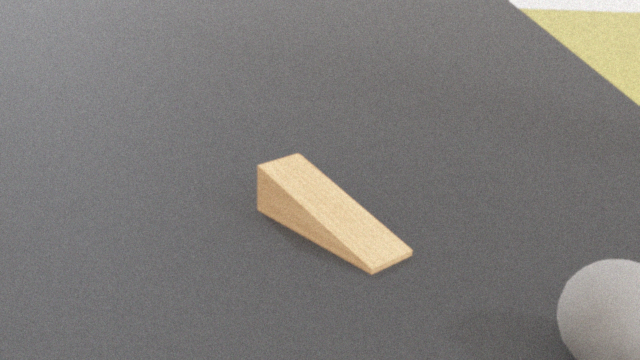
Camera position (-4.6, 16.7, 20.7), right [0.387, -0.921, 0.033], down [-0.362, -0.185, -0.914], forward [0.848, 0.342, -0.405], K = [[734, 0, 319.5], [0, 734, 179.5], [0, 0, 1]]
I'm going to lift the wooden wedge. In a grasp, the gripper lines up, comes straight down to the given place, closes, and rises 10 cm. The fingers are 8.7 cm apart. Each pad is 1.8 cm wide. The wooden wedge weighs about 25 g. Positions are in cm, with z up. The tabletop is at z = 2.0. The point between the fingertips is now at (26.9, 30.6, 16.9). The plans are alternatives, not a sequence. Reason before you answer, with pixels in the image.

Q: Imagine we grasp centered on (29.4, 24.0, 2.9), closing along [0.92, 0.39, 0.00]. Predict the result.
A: Open fingertips: (420, 195) and (445, 273)
Their height above the table: 0.9 cm
Way in: clear.
Between the pads: nothing. They close 1.7 cm to the side of it.
Answer: The fingers miss it, and close on air.

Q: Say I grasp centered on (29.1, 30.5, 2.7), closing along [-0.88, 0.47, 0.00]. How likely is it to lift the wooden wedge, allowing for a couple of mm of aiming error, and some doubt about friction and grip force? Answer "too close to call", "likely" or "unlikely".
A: Open fingertips: (249, 232) and (372, 191)
Their height above the table: 0.7 cm
Way in: clear.
The fingers overlap it by 1.5 cm from their tips.
Width at the pads: 3.0 cm
Once gripped, the pads press on it head-on.
Weight: about 25 g
Center of mass: (316, 208), 0.2 cm horizontally from the middle of where it's gripped
The pads can hold that.
Answer: likely

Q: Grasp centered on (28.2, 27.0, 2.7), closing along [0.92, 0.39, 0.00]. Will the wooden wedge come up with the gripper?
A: Open fingertips: (364, 196) and (375, 275)
Their height above the table: 0.7 cm
Way in: clear.
The fingers overlap it by 0.8 cm from their tips.
They meet a corner or a slope.
That's too steep for friction to hold.
Answer: No

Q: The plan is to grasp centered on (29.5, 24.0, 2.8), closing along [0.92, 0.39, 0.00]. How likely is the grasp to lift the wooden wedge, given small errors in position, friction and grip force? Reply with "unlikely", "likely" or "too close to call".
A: Open fingertips: (419, 196) and (443, 274)
Their height above the table: 0.8 cm
Way in: clear.
Between the pads: nothing. They close 1.3 cm to the side of it.
Answer: unlikely

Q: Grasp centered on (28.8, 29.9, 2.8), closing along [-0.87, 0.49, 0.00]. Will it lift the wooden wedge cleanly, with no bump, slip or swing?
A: Open fingertips: (256, 235) and (381, 195)
Their height above the table: 0.8 cm
Way in: clear.
The fingers overlap it by 1.2 cm from their tips.
Width at the pads: 3.1 cm
Once gripped, the pads press on it head-on.
Weight: about 25 g
Center of mass: (316, 208), 0.5 cm horizontally from the middle of where it's gripped
The pads can hold that.
Answer: Yes.

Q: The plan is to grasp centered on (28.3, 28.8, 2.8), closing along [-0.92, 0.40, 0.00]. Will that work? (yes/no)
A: Open fingertips: (276, 247) and (391, 199)
Their height above the table: 0.8 cm
Way in: clear.
The fingers overlap it by 0.9 cm from their tips.
Width at the pads: 2.9 cm
Once gripped, the pads press on it head-on.
Weight: about 25 g
Center of mass: (316, 208), 1.7 cm horizontally from the middle of where it's gripped
The pads can hold that.
Answer: yes
